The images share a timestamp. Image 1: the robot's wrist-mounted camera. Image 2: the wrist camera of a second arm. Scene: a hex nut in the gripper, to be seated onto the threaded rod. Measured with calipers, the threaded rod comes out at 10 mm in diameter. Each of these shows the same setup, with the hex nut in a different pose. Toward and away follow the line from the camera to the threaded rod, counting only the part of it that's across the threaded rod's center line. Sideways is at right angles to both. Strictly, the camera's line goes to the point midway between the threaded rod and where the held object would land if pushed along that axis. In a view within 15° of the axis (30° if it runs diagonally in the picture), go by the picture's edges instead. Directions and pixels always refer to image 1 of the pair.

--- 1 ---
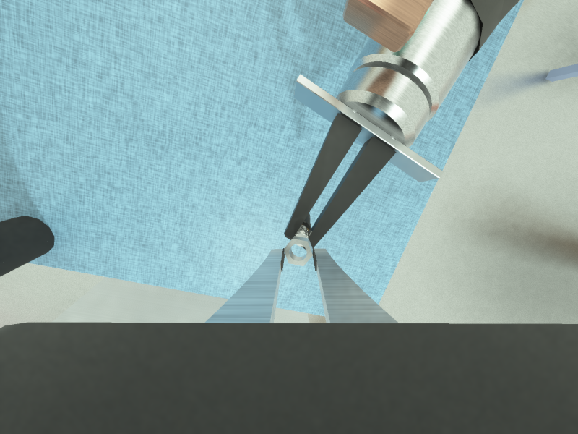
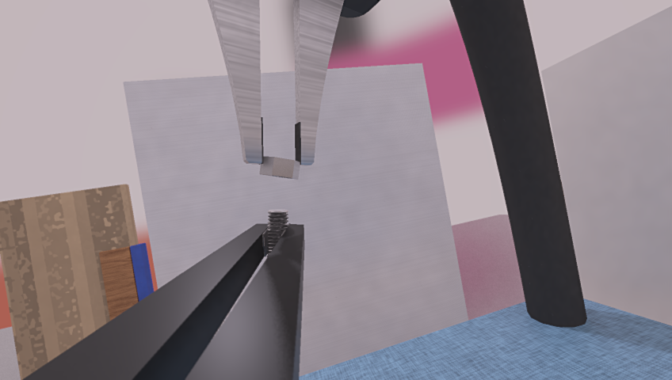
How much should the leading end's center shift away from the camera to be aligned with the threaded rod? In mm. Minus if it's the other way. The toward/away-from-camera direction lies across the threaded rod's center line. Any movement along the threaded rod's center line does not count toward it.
-1.4

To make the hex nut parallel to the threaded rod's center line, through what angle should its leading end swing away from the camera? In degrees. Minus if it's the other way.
-2.5

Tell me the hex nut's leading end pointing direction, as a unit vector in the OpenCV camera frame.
[0.17, -0.16, 0.97]

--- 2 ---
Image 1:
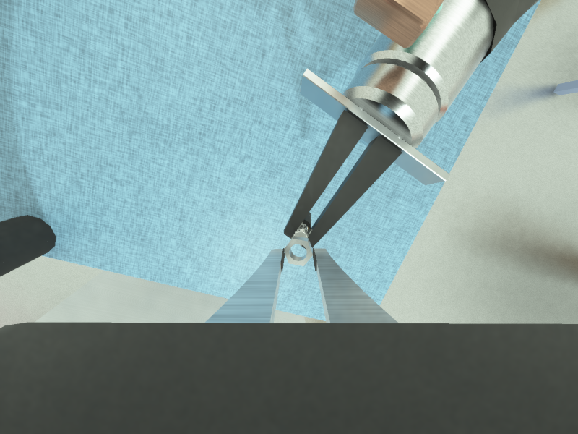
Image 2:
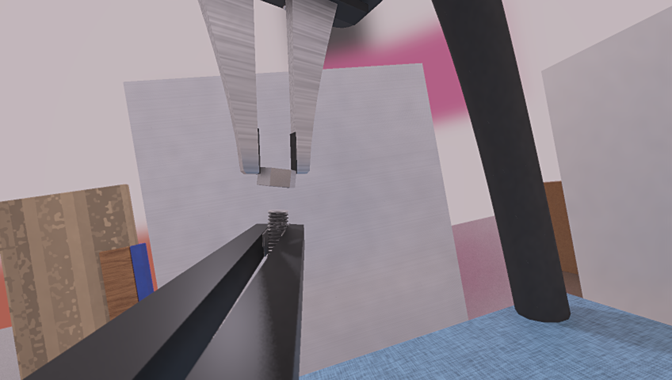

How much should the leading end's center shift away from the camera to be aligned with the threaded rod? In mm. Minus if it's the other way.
-4.2

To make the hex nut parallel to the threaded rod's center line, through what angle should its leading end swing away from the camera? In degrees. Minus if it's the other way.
-1.8

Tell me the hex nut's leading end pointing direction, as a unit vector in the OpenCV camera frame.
[0.15, -0.15, 0.98]

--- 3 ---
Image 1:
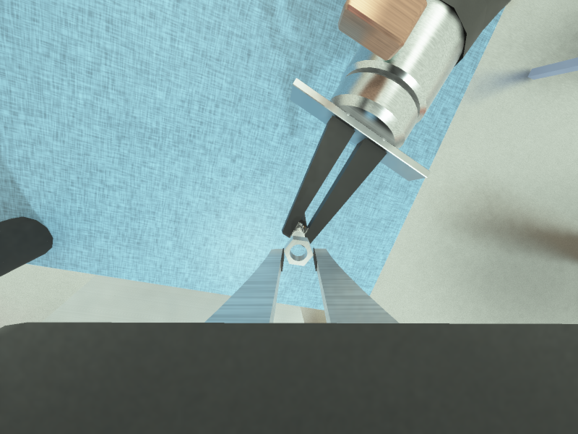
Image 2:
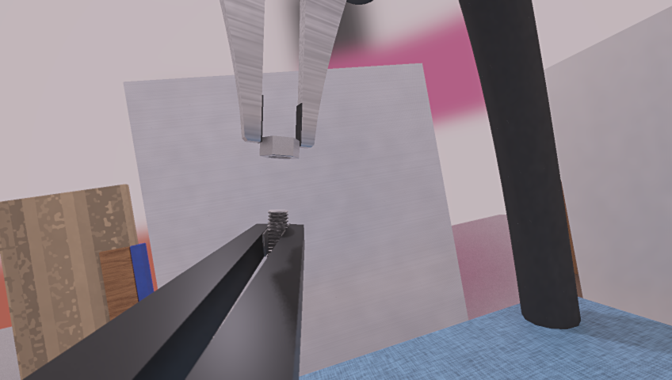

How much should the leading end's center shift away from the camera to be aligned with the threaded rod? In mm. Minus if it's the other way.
0.0

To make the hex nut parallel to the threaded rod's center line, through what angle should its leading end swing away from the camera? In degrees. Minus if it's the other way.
0.0

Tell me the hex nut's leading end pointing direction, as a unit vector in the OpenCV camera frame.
[0.04, -0.23, 0.97]

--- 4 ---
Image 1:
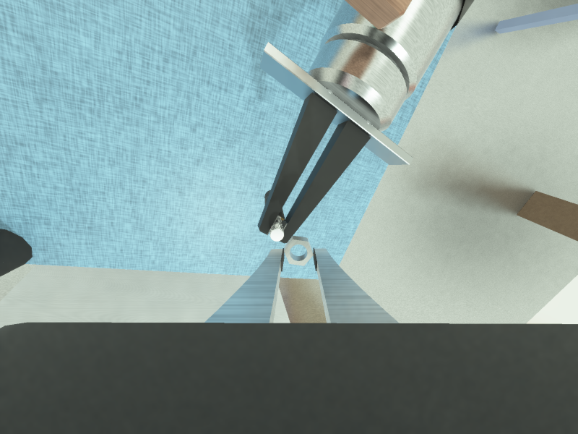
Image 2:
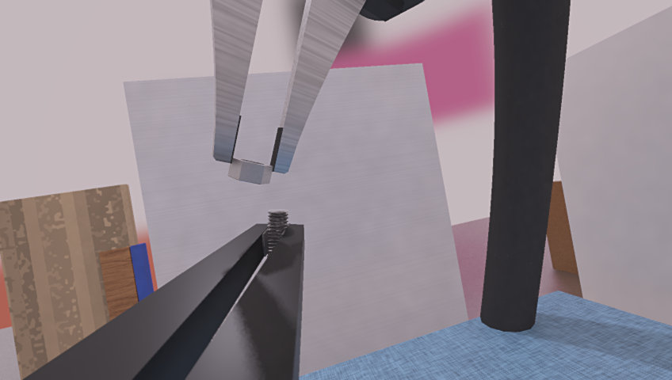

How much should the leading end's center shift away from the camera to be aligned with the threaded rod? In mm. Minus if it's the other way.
-5.4

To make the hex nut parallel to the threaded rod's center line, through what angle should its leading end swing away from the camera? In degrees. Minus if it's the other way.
-11.3

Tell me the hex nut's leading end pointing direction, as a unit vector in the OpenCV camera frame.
[0.04, -0.23, 0.97]

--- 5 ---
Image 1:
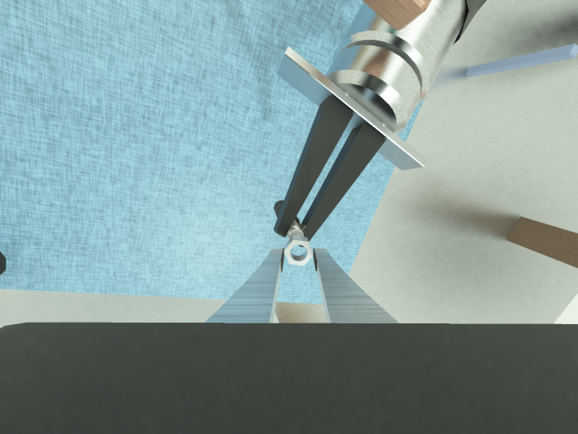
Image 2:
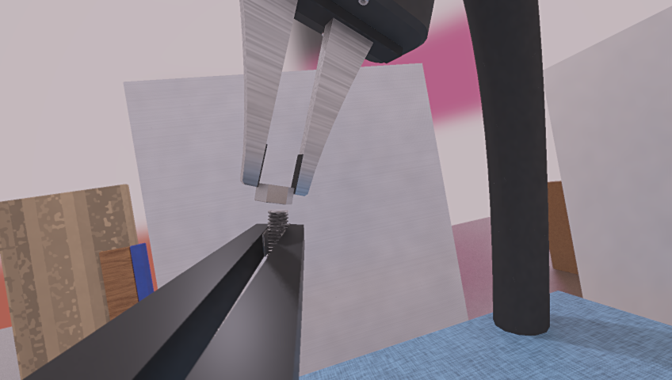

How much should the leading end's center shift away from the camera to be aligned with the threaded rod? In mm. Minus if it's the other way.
-6.2

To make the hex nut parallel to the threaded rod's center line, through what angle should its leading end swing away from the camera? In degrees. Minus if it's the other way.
-3.2

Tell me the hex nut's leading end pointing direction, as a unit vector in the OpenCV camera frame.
[-0.01, -0.27, 0.96]

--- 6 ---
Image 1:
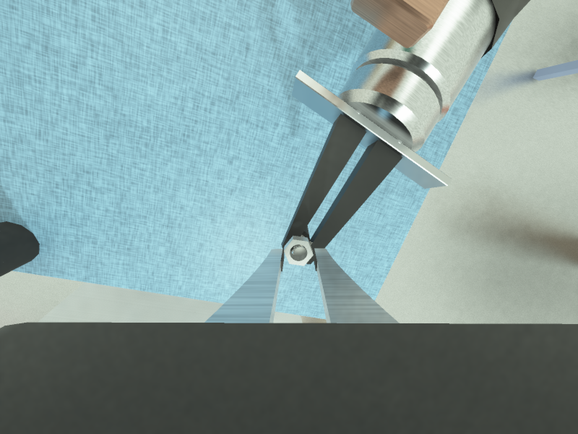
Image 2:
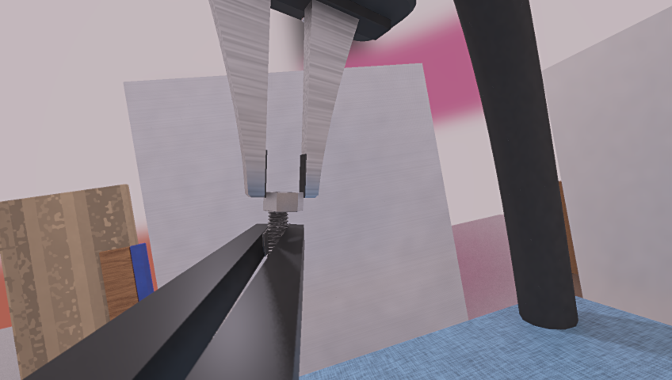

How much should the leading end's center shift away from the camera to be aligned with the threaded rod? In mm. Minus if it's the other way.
3.8

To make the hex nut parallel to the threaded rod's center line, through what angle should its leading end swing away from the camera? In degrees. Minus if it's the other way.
0.0

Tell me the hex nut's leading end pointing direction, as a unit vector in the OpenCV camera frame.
[0.04, -0.23, 0.97]
